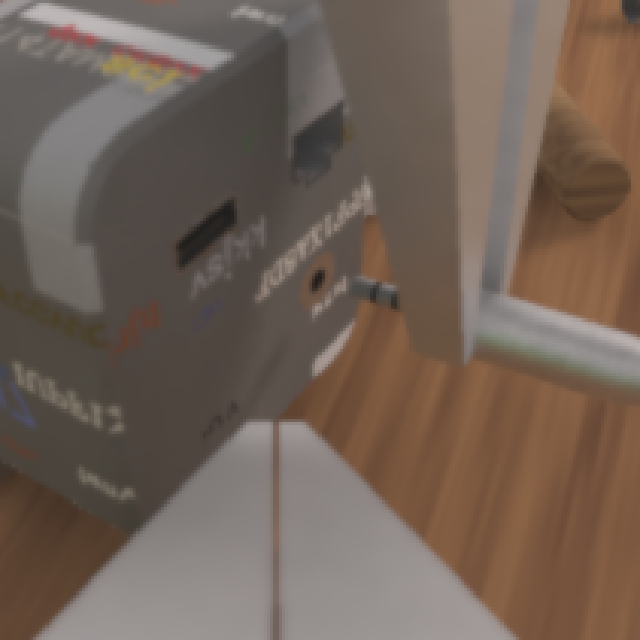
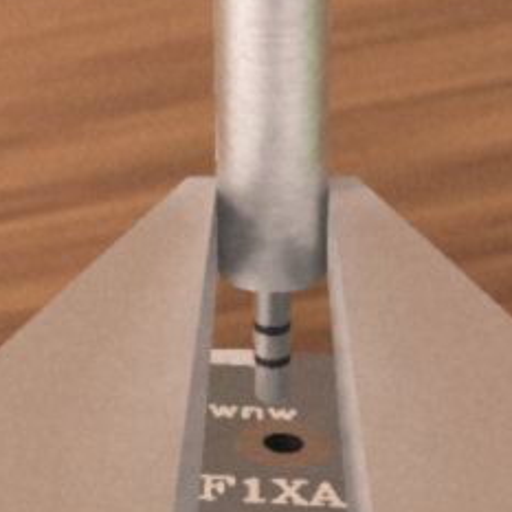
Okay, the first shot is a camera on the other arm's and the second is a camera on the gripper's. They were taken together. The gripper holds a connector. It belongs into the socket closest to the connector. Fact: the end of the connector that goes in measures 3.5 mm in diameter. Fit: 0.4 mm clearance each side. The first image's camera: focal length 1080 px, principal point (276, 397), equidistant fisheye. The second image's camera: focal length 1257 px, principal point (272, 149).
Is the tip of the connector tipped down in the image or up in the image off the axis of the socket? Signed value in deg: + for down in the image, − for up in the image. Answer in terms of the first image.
5

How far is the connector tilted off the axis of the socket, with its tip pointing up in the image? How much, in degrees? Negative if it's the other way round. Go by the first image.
-5

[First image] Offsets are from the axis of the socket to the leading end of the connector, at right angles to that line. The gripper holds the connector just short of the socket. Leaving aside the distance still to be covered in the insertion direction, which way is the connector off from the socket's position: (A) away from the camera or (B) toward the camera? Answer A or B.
A

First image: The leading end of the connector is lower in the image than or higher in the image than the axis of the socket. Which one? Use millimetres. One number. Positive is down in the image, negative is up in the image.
-1.4
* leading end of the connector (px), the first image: (351, 285)
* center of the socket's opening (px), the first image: (317, 280)
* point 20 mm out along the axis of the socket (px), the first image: (429, 327)
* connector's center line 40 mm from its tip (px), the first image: (596, 361)
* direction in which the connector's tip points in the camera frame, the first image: [-0.86, -0.31, 0.41]
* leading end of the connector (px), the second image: (272, 397)
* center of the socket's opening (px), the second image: (283, 443)
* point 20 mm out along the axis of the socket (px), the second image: (297, 256)
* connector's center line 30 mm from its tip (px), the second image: (272, 106)
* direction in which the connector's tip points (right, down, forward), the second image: [0.00, 0.94, 0.34]
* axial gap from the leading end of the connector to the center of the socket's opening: 5.3 mm
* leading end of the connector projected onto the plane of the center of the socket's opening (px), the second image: (268, 445)
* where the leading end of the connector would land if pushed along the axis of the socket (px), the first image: (322, 273)

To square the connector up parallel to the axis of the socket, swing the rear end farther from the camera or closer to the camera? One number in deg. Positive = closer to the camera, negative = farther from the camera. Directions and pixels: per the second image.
-4

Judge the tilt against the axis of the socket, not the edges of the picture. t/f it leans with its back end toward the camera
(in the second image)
true
